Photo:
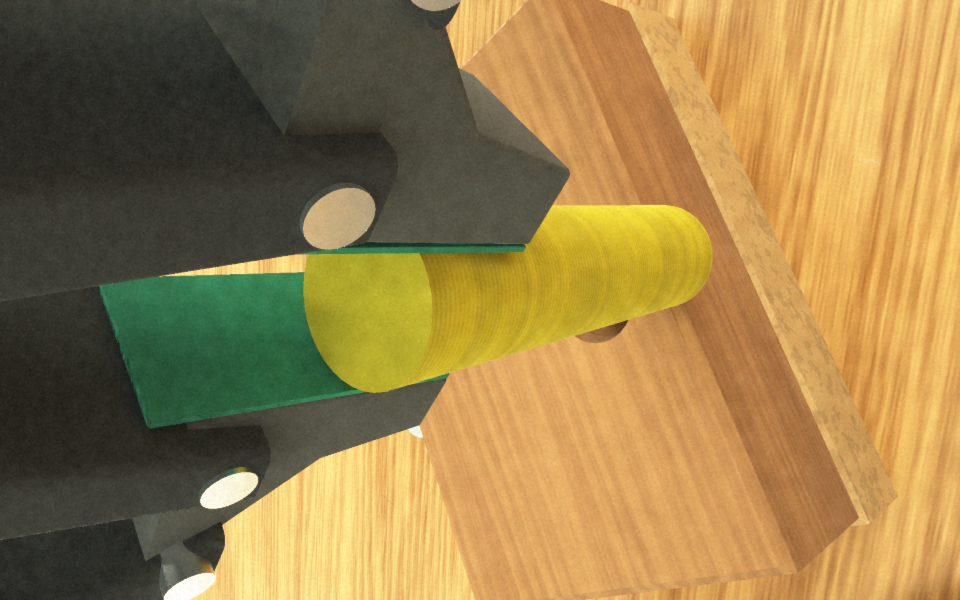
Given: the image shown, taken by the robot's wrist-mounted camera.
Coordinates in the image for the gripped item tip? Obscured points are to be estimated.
(661, 256)
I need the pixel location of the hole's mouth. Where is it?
(591, 295)
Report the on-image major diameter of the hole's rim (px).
96 px
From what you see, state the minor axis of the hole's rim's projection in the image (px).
78 px
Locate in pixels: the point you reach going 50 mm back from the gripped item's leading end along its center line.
(444, 288)
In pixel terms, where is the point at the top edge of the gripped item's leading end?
(656, 205)
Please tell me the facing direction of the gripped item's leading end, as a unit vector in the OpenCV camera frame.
[0.61, -0.11, 0.78]
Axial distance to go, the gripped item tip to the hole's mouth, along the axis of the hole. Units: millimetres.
1.2 mm
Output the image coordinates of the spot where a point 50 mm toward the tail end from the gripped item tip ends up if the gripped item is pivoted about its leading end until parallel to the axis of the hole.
(395, 275)
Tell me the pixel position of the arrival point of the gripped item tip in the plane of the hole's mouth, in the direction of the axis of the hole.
(666, 256)
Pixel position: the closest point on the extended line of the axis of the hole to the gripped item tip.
(587, 295)
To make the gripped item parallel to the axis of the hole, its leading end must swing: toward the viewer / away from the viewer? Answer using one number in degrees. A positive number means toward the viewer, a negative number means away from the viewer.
+8
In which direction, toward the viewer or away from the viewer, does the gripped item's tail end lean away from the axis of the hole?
toward
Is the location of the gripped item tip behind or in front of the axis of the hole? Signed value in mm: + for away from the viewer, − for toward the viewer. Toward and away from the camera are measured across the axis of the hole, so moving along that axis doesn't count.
-14.6
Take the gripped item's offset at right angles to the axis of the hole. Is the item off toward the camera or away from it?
toward
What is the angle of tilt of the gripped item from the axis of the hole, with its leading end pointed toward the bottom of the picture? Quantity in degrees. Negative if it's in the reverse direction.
-2
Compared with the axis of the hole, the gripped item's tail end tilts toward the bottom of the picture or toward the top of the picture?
down
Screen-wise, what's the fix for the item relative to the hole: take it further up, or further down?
Take it further down on the screen.
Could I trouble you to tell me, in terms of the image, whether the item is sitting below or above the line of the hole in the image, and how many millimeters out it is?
Above, 5.0 mm
